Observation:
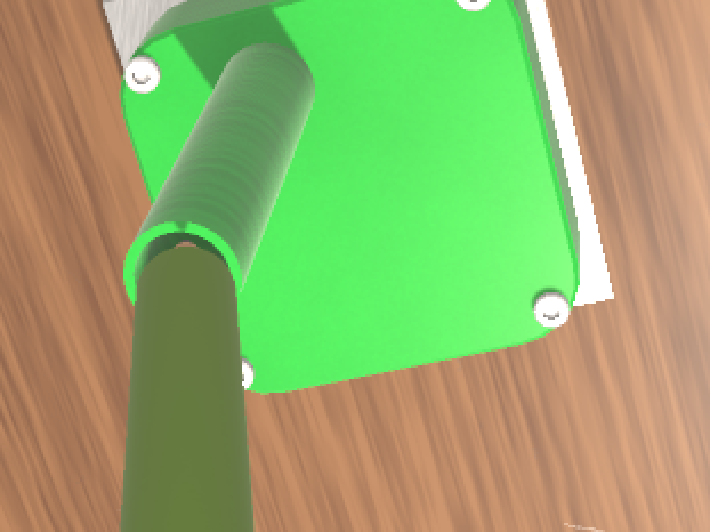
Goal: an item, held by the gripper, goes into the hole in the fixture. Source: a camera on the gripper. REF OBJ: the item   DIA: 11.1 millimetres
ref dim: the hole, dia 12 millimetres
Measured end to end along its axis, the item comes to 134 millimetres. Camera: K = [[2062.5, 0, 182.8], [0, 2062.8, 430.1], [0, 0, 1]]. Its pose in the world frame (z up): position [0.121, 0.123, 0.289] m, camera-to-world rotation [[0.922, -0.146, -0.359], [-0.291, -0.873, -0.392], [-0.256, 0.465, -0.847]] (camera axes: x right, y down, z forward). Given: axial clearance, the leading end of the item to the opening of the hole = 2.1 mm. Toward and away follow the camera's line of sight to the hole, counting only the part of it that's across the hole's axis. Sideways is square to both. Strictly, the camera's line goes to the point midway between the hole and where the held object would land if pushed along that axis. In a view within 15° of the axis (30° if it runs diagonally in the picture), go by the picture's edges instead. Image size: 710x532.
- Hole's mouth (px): (182, 278)
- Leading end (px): (185, 243)
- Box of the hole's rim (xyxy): [134, 232, 230, 323]
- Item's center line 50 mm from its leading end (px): (186, 394)
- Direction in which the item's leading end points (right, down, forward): [0.00, -0.38, 0.93]
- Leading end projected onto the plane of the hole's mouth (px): (189, 237)

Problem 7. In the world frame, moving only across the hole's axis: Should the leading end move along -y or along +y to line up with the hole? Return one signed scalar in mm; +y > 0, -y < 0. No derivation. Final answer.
-5

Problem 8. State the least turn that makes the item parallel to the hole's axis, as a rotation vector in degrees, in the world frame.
[2, -11, 0]

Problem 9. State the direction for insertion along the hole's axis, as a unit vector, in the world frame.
[-0.09, 0.00, -1.00]

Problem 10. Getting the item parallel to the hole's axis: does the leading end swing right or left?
Right

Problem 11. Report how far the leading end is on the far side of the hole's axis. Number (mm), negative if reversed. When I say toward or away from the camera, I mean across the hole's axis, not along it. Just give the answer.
-5

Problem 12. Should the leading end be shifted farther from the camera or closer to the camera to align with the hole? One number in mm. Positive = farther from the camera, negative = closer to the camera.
5

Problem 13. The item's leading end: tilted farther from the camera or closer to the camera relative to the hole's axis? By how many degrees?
Farther, 9 degrees
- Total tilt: 11 degrees
